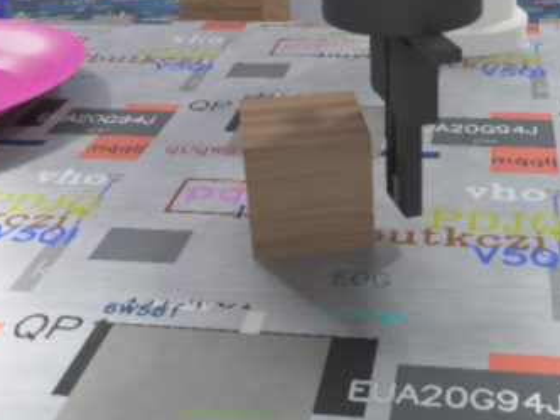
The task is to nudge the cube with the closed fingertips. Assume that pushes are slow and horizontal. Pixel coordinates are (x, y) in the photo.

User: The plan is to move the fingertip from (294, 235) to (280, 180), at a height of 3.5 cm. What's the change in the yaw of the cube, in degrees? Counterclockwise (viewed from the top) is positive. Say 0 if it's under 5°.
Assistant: -21
